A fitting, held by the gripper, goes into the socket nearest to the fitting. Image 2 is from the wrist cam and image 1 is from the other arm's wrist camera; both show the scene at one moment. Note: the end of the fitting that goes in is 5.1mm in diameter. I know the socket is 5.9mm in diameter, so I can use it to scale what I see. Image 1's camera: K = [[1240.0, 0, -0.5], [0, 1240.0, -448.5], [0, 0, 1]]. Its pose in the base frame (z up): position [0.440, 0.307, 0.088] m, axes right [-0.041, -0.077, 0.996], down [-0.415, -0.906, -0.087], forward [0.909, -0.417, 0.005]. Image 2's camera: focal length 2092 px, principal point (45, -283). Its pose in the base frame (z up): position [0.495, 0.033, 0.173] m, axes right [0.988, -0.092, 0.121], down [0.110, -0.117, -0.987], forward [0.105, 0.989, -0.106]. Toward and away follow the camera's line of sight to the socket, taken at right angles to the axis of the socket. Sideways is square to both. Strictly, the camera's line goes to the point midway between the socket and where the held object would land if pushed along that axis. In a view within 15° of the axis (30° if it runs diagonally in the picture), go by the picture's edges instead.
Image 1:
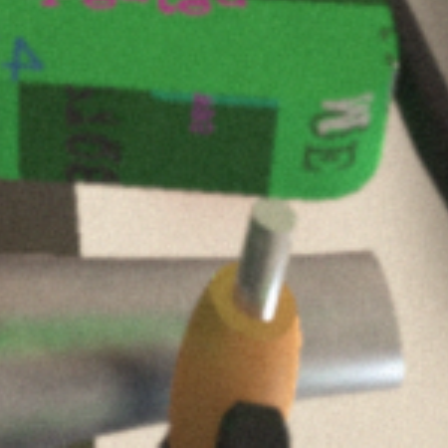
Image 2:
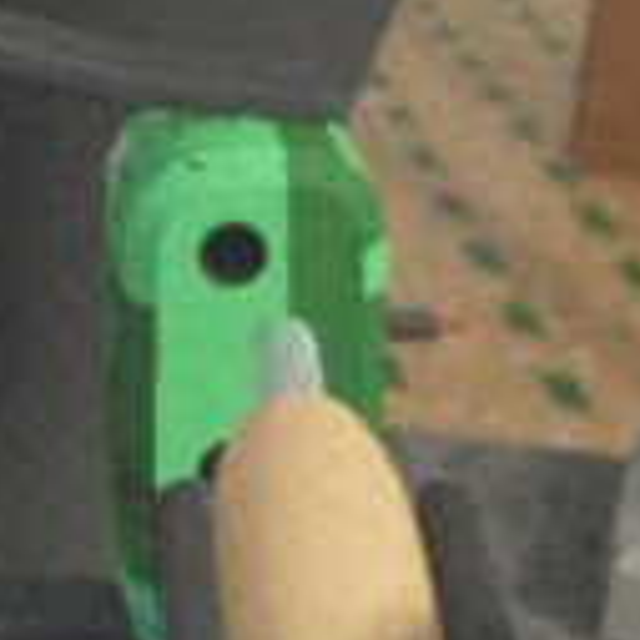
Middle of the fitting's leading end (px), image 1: (275, 213)
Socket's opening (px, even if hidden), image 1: (300, 146)
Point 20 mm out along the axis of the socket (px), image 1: (284, 272)
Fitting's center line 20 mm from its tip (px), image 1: (242, 342)
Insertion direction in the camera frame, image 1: [-0.01, -0.91, -0.42]
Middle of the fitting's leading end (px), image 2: (278, 344)
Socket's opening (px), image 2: (233, 254)
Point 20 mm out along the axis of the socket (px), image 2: (281, 377)
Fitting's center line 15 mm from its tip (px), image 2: (300, 473)
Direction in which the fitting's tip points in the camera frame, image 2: [0.01, -0.30, 0.96]
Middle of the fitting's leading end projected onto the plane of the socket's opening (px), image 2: (249, 271)
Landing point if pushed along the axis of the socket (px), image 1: (284, 135)
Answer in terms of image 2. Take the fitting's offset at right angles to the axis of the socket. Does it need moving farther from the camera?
No.
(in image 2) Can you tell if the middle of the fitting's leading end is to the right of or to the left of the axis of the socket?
Right
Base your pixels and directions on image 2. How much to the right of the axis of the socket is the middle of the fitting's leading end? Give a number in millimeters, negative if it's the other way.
0.7
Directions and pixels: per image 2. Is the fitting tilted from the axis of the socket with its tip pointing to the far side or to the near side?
Near side
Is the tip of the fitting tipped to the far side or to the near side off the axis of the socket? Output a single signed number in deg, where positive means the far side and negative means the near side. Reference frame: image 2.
-4
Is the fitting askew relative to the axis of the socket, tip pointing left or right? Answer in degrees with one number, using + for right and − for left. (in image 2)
7
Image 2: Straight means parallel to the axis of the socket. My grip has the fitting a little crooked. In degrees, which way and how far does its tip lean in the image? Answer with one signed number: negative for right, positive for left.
-7°
